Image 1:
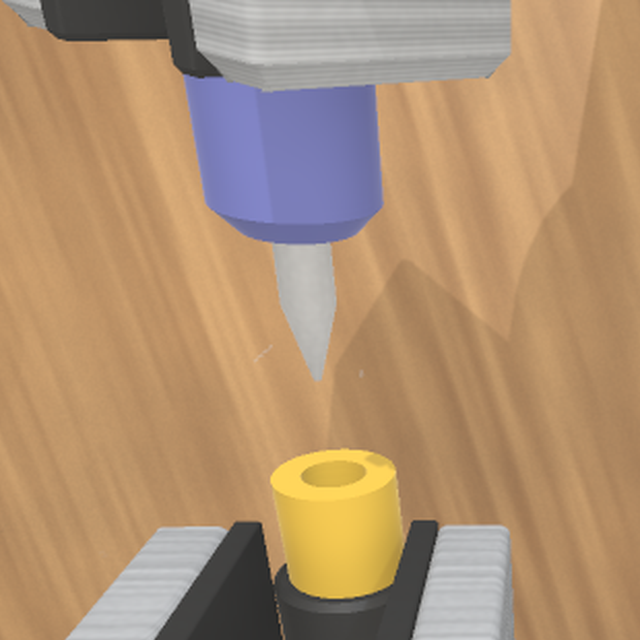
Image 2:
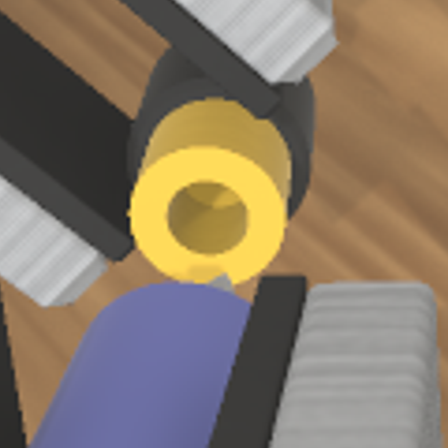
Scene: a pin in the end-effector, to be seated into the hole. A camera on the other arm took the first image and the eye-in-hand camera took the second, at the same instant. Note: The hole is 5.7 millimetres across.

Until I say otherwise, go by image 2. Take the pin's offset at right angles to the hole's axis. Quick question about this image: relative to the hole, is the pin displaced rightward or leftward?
It's displaced rightward.
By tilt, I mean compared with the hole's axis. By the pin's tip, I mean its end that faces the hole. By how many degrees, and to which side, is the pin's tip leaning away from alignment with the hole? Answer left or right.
4.1 degrees, right
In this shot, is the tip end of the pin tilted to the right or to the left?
It's tilted to the right.
